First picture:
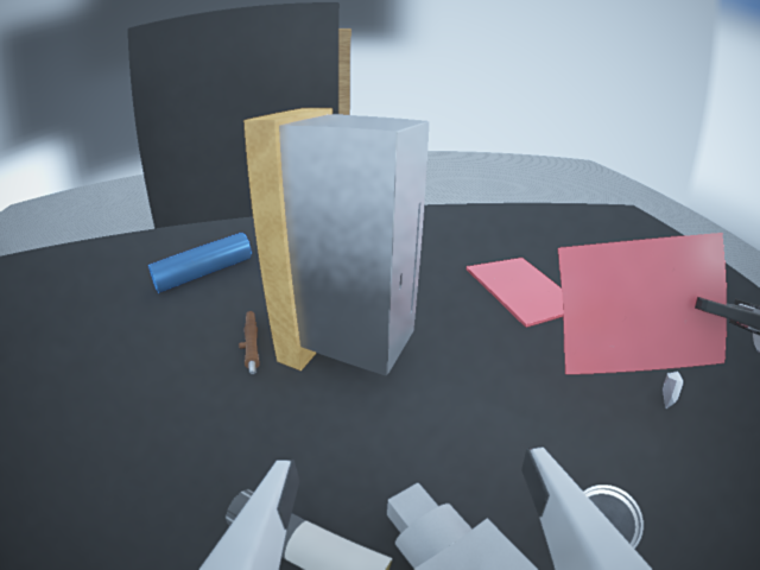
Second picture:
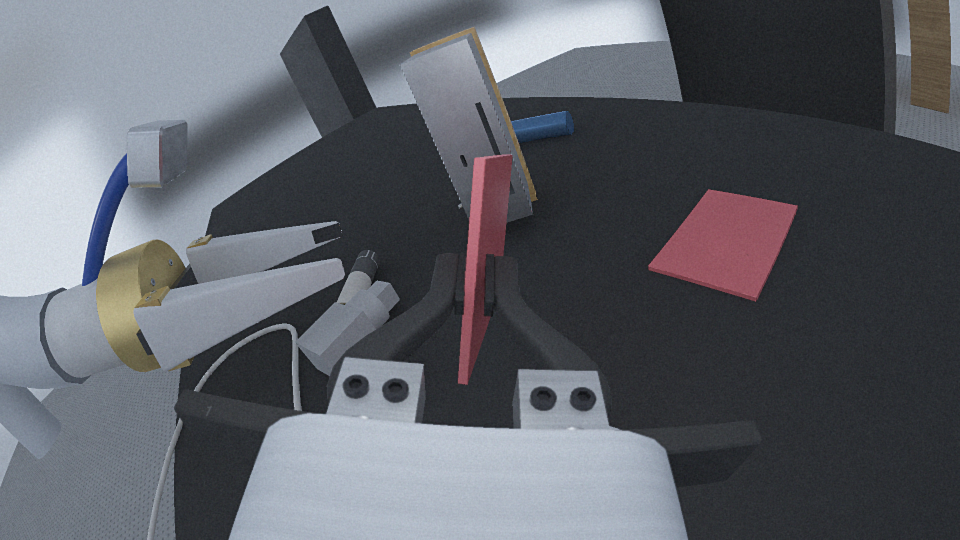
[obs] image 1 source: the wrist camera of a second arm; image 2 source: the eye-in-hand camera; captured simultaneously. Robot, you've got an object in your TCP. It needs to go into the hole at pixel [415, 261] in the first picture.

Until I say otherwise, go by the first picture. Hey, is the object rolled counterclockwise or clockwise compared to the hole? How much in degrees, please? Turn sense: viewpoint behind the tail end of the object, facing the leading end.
23.5 degrees clockwise
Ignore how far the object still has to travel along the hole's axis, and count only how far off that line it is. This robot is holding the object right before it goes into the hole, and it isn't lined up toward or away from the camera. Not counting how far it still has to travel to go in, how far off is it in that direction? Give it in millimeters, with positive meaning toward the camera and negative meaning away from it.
-4 mm
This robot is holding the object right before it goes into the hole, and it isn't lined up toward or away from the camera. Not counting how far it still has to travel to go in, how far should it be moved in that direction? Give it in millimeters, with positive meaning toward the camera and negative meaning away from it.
+4 mm
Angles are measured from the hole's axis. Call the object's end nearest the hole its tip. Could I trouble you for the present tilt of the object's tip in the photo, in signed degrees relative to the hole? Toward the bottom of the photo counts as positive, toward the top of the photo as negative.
+17.3°
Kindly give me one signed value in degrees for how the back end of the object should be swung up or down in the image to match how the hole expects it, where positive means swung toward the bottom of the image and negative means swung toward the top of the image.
+17.3°
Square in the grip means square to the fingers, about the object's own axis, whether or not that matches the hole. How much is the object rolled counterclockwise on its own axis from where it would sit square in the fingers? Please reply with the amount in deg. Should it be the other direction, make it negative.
-1.4
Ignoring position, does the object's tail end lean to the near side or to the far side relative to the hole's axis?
near side
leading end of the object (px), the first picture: (563, 312)
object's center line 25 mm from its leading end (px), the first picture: (612, 308)
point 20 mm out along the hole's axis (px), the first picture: (453, 270)
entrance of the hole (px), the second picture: (495, 150)
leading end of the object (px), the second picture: (503, 223)
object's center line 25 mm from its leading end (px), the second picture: (497, 234)
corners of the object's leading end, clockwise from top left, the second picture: (506, 154), (512, 154), (499, 289), (494, 288)
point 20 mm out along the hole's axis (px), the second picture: (496, 161)
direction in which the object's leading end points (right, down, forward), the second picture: [0.15, -0.28, 0.95]
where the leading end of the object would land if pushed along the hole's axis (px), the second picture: (500, 162)
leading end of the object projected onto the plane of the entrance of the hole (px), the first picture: (414, 276)
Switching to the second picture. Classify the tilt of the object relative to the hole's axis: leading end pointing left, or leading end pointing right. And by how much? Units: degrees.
6.3 degrees right
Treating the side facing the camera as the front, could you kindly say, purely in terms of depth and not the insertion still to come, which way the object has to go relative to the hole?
Toward the front
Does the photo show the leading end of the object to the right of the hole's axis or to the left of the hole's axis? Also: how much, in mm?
2 mm right
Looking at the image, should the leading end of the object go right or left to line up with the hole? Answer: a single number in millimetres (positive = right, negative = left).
-2
